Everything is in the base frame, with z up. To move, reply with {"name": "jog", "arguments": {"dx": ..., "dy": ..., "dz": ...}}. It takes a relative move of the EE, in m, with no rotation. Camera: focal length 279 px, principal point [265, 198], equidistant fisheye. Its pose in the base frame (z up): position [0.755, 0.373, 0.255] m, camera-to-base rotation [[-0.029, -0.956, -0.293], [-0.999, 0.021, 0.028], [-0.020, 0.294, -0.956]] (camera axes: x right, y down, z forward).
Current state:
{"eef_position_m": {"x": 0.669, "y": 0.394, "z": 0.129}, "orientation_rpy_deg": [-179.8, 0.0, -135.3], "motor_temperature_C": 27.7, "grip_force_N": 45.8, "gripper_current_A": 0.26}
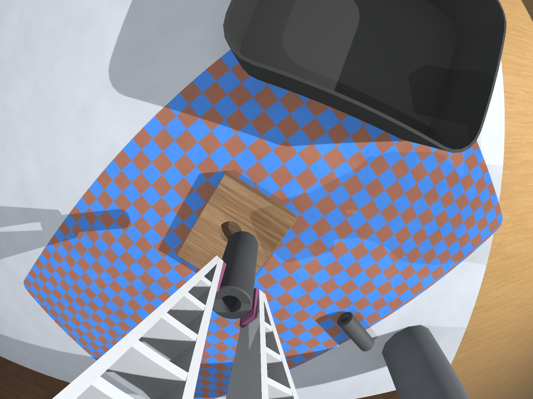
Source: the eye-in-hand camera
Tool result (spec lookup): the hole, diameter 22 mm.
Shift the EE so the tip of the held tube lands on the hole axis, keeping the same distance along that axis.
{"name": "jog", "arguments": {"dx": -0.020, "dy": 0.019, "dz": 0.000}}
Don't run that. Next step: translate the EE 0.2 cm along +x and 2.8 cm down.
{"name": "jog", "arguments": {"dx": 0.002, "dy": 0.000, "dz": -0.028}}
